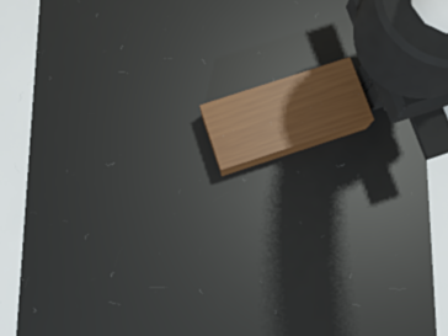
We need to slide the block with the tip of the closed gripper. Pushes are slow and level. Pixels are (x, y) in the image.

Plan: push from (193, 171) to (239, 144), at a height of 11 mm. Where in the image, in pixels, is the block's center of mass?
(284, 117)

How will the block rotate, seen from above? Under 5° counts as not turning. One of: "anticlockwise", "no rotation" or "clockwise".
no rotation
